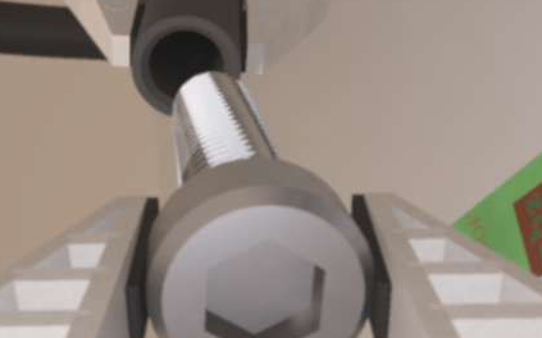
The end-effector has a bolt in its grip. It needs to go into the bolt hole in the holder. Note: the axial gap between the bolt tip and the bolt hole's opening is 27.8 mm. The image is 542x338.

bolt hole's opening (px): [186, 69]
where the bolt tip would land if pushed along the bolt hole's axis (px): [215, 66]
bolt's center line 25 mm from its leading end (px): [221, 140]

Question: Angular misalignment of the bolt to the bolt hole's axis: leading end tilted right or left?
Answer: left

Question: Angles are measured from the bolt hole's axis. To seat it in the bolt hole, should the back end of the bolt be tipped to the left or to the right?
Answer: left
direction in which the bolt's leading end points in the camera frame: [-0.12, -0.39, 0.91]

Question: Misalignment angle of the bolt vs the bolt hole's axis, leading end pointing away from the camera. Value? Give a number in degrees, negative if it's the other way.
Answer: 11

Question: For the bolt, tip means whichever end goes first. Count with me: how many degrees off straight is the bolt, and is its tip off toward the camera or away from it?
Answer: 11 degrees, away from the camera.
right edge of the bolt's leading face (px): [249, 113]

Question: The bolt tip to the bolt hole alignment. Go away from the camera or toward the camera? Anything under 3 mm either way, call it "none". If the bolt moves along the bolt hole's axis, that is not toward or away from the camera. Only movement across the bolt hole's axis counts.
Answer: none
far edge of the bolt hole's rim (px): [183, 104]
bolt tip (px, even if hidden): [212, 110]
